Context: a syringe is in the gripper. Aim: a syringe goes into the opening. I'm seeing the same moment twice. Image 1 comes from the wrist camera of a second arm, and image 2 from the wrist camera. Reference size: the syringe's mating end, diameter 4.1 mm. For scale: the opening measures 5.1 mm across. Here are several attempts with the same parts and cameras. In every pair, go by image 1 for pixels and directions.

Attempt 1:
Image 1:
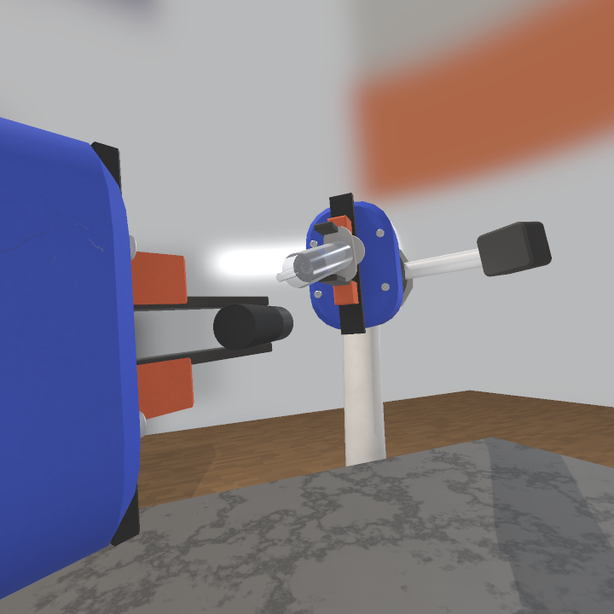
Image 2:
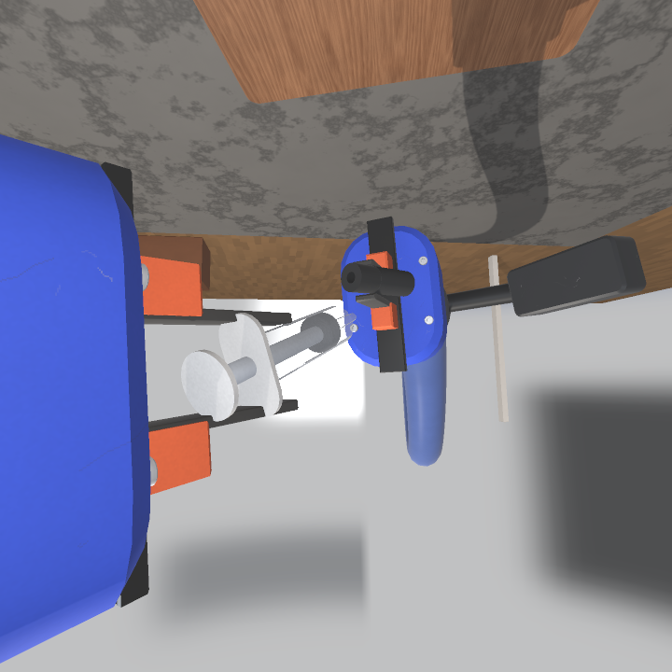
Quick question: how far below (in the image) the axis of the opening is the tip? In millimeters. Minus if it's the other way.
-17
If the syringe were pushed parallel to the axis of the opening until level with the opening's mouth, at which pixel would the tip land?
(277,277)

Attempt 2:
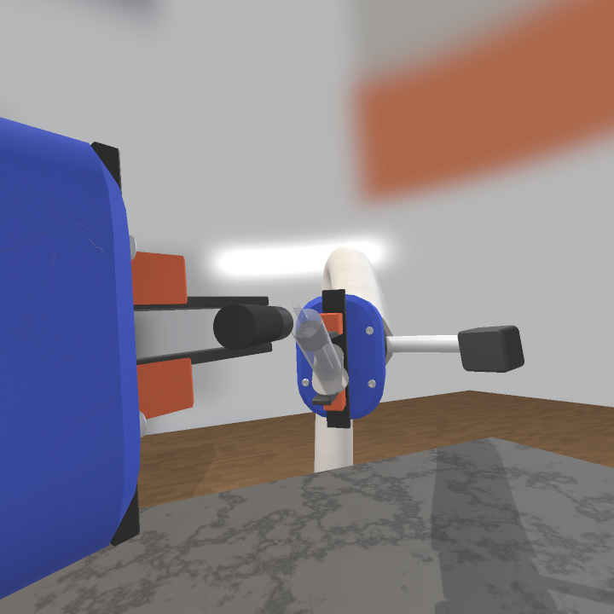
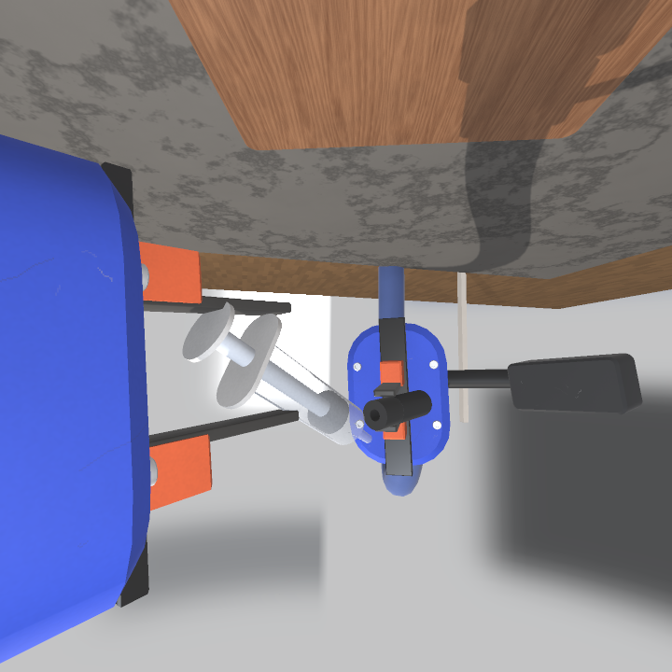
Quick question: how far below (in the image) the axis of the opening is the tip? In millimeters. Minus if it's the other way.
-7
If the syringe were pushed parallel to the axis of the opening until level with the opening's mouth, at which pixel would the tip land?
(288,303)

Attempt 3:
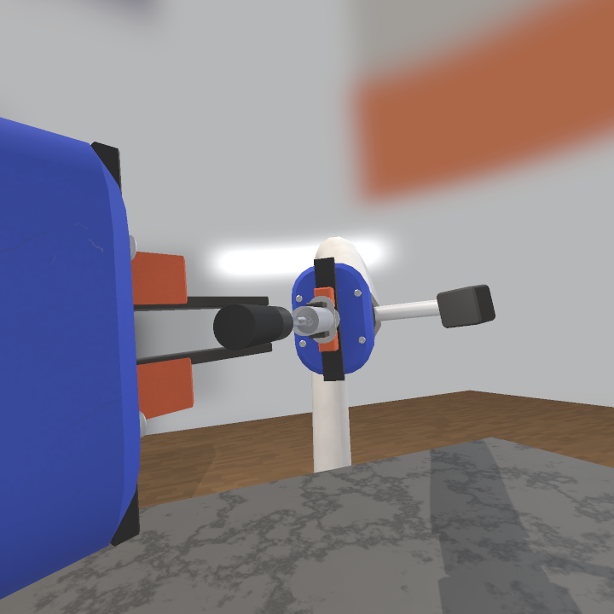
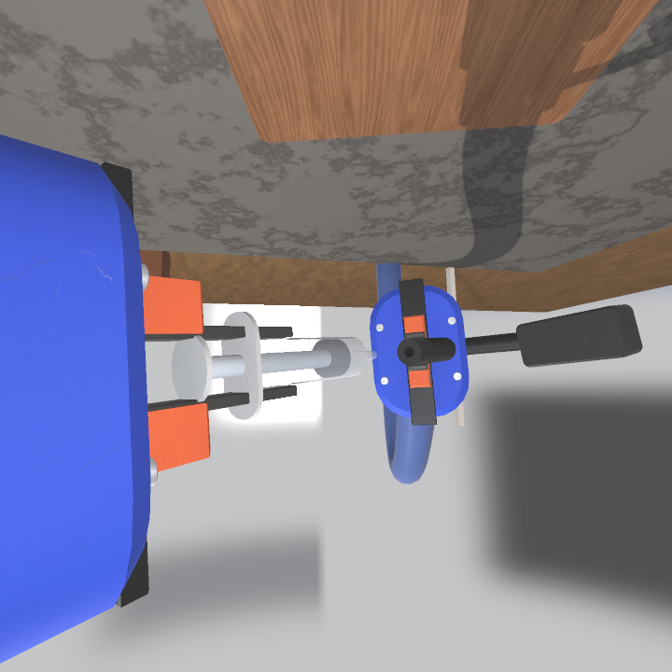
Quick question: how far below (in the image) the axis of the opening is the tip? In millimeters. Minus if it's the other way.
0
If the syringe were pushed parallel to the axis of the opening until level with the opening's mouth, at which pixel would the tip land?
(277,323)

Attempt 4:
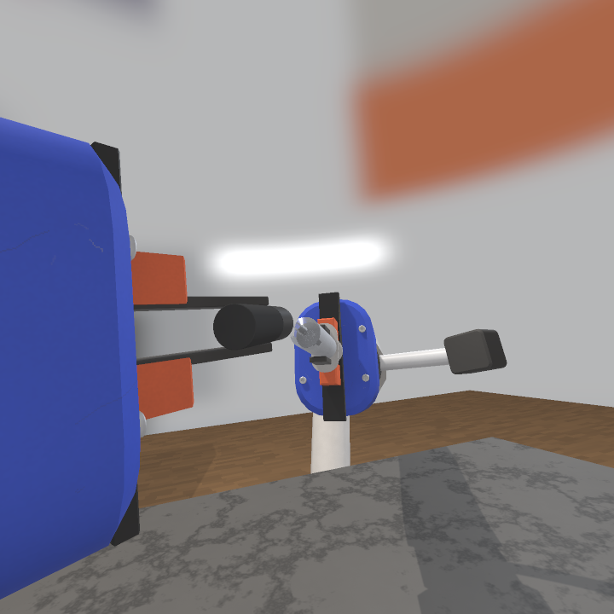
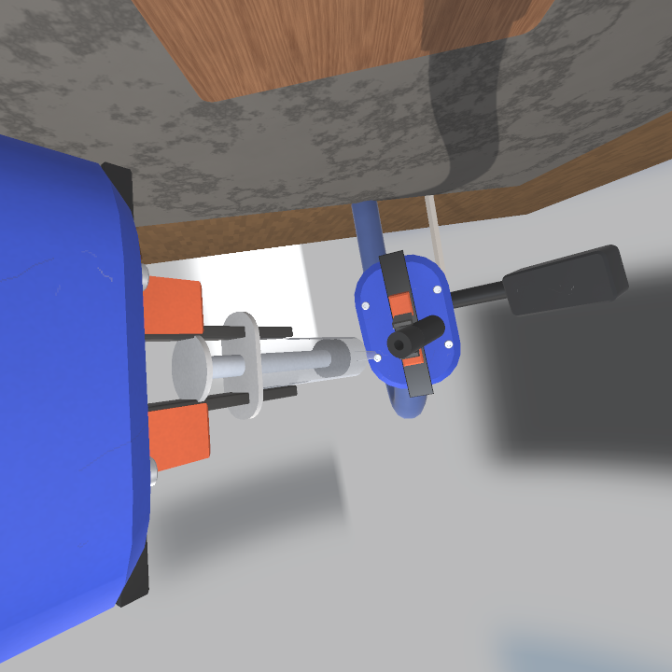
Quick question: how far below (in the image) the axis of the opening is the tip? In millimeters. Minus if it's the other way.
2
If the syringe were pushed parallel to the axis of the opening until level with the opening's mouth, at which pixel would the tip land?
(281,328)

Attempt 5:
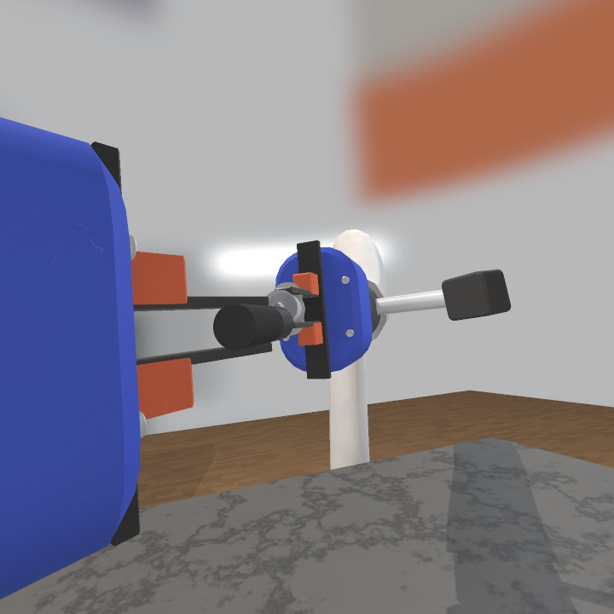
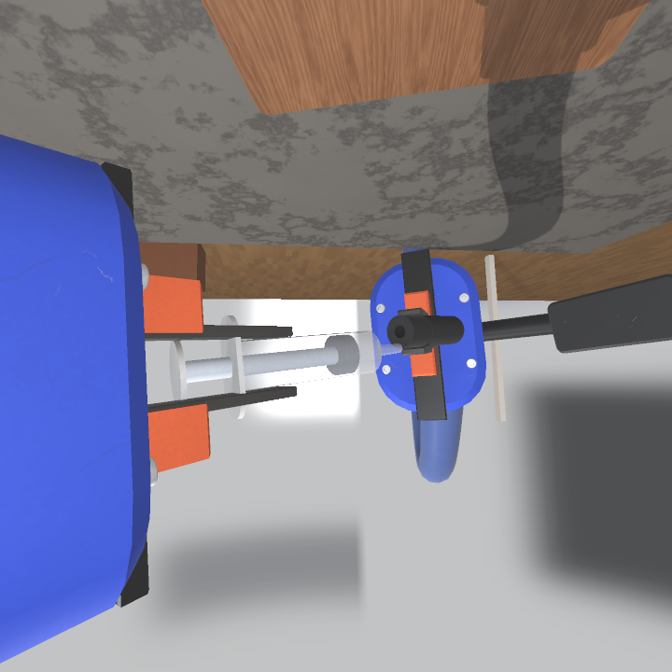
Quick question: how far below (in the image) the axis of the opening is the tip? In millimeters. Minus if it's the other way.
-6
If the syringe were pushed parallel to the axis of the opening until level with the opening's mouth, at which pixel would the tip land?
(275,306)

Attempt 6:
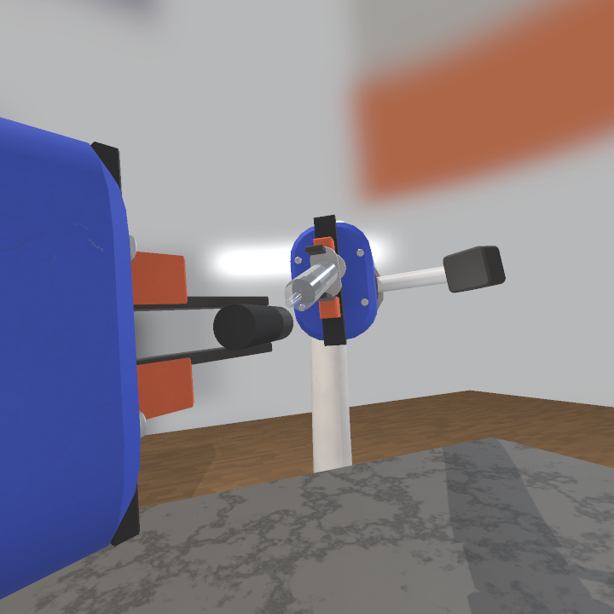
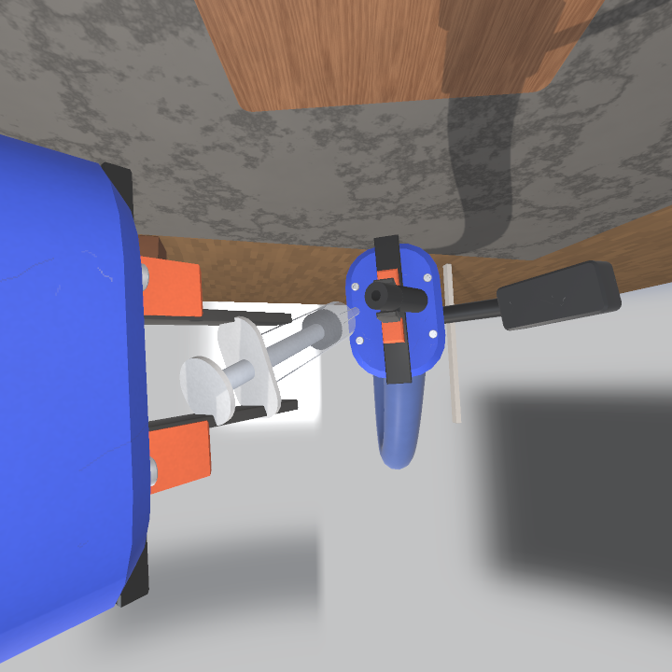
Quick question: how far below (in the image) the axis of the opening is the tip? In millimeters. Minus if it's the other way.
-8
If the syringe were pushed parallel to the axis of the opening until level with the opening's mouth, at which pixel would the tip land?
(276,302)
